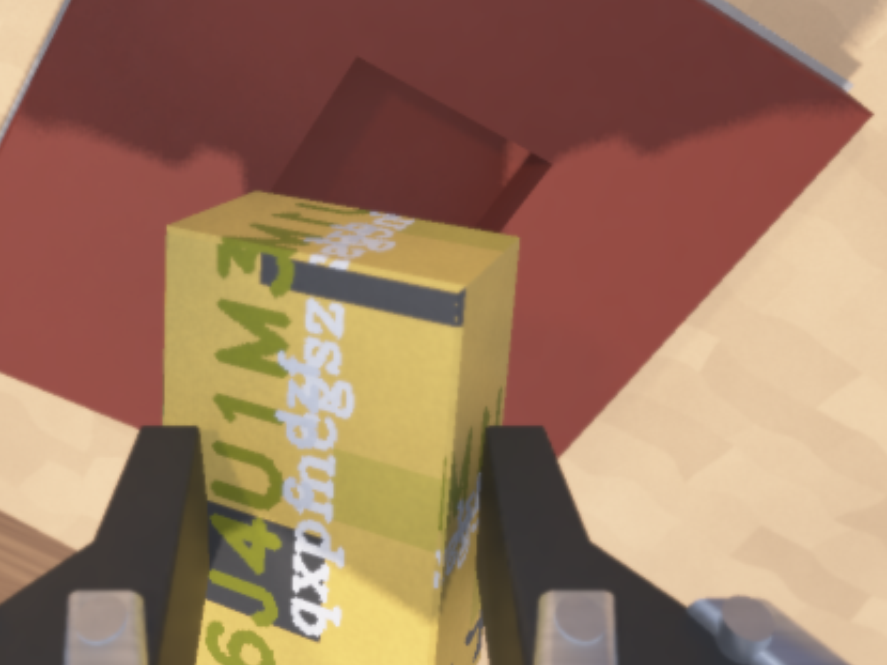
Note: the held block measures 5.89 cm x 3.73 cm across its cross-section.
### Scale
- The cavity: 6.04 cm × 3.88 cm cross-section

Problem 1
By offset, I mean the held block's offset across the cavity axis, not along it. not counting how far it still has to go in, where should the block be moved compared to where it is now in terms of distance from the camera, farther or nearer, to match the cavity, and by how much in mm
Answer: nearer, 0.8 mm
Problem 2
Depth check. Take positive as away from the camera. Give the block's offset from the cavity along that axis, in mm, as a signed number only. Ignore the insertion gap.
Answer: +0.8
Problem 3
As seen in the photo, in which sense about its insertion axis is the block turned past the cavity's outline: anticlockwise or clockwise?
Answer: anticlockwise
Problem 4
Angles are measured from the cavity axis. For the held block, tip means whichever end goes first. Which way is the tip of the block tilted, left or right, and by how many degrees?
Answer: Right, 25.5 degrees
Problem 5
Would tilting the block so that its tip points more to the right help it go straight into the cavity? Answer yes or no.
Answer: no
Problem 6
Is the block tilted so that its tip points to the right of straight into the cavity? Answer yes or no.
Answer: yes
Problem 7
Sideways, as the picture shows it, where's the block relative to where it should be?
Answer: Too far left
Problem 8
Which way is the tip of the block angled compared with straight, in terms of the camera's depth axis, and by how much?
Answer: Away from the camera, 19.0°
